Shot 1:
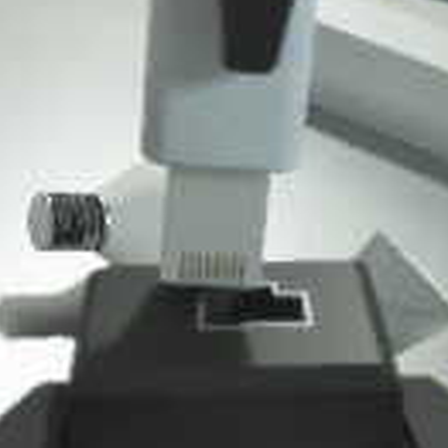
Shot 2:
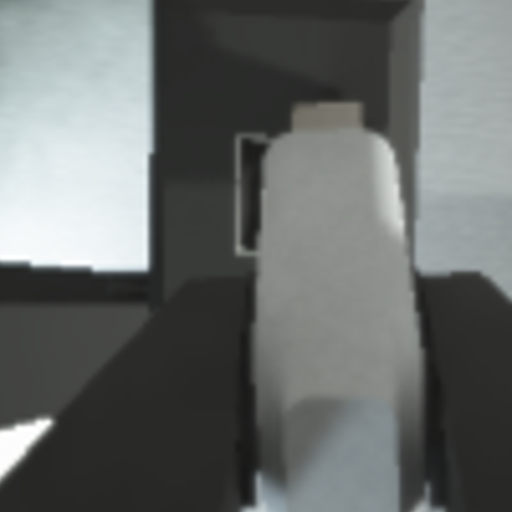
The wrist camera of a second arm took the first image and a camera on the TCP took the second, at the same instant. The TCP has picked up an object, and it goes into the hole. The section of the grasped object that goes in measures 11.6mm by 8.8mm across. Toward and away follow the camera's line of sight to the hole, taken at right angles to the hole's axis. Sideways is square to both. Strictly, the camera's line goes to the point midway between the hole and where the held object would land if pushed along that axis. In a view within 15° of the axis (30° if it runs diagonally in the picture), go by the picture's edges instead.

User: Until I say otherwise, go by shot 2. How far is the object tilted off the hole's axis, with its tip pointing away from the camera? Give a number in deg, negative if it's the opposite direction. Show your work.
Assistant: Tip at (328, 156)
50 mm back along its center line: (340, 434)
If it were straight, that would be at (242, 350)
The difference has a component of 33.4 px farther from the camera
At about 13.08 px/mm, that's 33.4 / 13.08 = 2.6 mm
Its back end leans asin(2.6 / 50) = 3° that way, so its tip points closer to the camera
Final answer: -3
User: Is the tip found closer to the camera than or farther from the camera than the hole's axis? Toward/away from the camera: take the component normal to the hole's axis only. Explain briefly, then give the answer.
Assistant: Shot 2: tip at (328, 156), hole at (271, 196)
Shot 1: tip at (208, 276), hole at (253, 309)
Let g be the gap along the axis, d the offset away from shot 2's camera, and s the offset to the right in shot 2
s ≈ 3.4 mm
In shot 2 it looks -6.2 mm out along the axis: 0.33 g + 0.94 d - 0.03 s = -6.2
In shot 1 it looks 4.0 mm out along the axis: 0.86 g - 0.19 d + 0.48 s = 4.0
Solving: g = 1.2 mm, d = -6.9 mm
Final answer: closer
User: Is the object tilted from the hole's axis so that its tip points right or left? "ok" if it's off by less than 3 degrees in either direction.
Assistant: left
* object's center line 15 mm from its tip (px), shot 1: (218, 157)
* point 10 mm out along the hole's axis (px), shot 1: (251, 232)
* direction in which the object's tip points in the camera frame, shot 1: [-0.05, 0.97, 0.25]
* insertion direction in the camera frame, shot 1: [0.08, 0.92, 0.37]
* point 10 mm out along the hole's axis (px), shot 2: (255, 227)
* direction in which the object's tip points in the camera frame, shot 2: [0.09, -0.27, 0.96]
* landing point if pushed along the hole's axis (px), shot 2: (330, 153)
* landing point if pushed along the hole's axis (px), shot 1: (209, 285)
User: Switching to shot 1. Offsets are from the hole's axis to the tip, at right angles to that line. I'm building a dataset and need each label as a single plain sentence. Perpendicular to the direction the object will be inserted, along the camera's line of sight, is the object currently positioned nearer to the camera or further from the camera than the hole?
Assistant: It is positioned further from the camera.
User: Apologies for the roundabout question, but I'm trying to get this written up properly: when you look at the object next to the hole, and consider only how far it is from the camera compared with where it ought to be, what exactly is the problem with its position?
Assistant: It's too far from the camera
